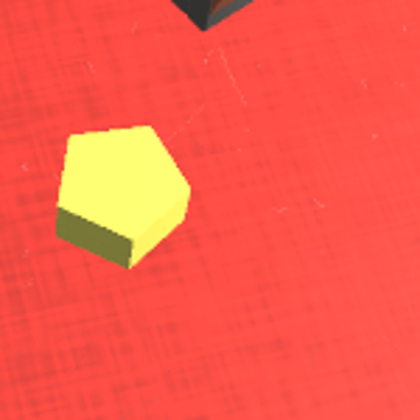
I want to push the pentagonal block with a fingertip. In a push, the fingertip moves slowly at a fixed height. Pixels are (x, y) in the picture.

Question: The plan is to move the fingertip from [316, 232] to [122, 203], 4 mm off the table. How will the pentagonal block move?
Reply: It slides along with almost no turn.
